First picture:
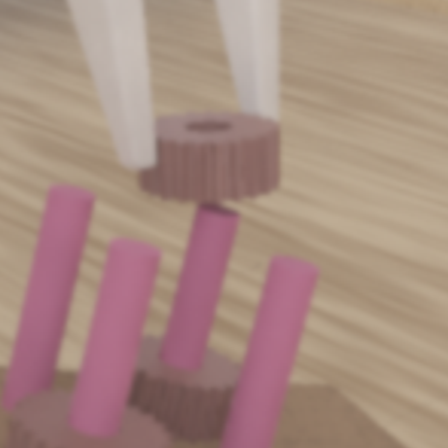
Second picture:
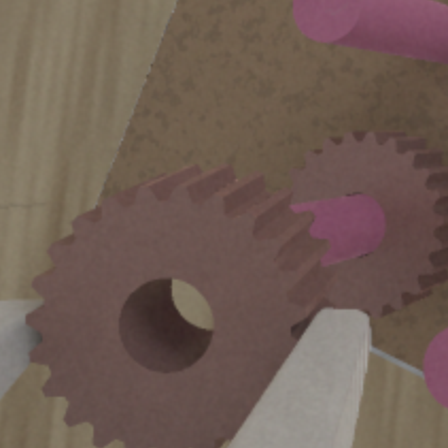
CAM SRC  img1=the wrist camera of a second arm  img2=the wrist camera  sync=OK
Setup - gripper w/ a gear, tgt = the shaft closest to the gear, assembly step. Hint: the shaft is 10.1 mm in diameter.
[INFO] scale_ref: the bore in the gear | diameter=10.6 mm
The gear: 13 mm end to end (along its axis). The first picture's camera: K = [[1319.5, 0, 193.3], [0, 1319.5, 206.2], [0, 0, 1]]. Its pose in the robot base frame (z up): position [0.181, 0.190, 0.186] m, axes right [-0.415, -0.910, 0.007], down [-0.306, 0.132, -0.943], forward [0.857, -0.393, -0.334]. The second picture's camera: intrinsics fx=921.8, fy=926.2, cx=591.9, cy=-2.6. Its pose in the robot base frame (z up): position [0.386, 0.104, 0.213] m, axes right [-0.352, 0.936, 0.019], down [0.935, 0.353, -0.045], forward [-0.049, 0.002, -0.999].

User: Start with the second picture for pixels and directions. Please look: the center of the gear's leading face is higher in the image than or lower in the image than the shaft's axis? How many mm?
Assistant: Lower, 3.6 mm
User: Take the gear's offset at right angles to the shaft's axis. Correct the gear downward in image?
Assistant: No
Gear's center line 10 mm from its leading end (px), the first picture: [208, 140]
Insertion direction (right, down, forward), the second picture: [0.22, 0.13, 0.97]
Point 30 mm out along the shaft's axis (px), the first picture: [252, 77]
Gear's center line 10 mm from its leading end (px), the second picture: [178, 316]
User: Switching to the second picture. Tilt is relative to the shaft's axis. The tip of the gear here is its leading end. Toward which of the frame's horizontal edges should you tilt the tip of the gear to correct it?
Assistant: Toward the bottom edge
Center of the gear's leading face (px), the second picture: [213, 287]
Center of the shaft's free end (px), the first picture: [219, 209]
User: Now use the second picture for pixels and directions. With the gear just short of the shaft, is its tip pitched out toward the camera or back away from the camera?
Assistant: Back away from the camera
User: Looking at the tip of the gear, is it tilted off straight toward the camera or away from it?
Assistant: Away
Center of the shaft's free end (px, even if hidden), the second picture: [229, 253]
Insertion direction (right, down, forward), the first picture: [-0.24, 0.95, 0.22]
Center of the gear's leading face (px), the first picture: [209, 184]
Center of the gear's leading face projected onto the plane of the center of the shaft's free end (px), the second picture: [235, 281]
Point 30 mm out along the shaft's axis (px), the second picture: [50, 294]
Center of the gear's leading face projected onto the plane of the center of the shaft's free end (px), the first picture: [204, 204]
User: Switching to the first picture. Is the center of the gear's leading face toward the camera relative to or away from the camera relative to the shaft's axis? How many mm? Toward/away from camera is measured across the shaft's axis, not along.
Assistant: Away, 1.3 mm
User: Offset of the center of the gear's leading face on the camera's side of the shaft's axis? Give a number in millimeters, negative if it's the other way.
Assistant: -1.3
